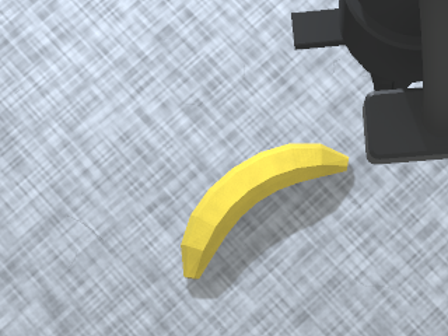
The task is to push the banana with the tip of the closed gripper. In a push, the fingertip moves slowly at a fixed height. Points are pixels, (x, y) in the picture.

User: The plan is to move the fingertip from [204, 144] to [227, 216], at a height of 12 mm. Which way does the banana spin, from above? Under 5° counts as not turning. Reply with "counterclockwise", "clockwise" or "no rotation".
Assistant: counterclockwise
